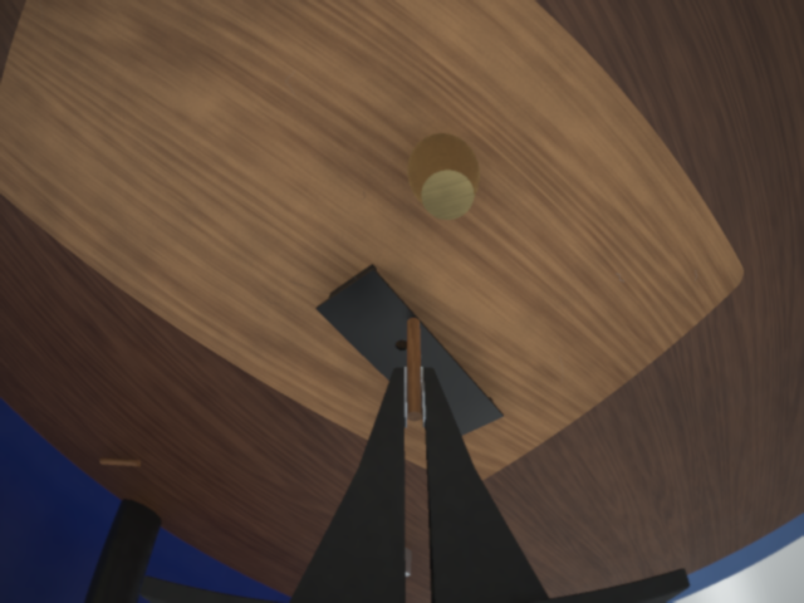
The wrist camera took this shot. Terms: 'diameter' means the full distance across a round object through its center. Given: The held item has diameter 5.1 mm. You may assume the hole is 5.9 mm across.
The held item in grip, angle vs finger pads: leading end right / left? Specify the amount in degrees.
Right, 1°
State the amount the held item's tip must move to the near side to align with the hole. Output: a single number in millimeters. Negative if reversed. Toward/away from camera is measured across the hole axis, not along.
-13
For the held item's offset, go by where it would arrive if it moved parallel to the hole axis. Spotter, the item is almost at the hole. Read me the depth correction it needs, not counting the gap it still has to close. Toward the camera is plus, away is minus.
-13 mm
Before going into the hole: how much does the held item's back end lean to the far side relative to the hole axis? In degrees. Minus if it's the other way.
4
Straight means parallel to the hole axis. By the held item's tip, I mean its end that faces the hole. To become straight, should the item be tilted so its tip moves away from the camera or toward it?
It should be tilted so its tip moves away from the camera.
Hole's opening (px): [402, 345]
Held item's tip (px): [413, 322]
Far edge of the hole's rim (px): [401, 351]
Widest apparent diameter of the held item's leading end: 13 px
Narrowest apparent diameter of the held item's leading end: 10 px
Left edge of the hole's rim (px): [395, 345]
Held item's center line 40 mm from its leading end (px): [414, 397]
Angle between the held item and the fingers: 1°
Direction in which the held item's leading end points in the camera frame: [0.01, -0.59, 0.80]
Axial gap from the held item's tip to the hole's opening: 0 mm
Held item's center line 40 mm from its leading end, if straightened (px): [410, 392]
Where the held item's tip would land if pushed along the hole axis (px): [413, 322]
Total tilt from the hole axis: 4°
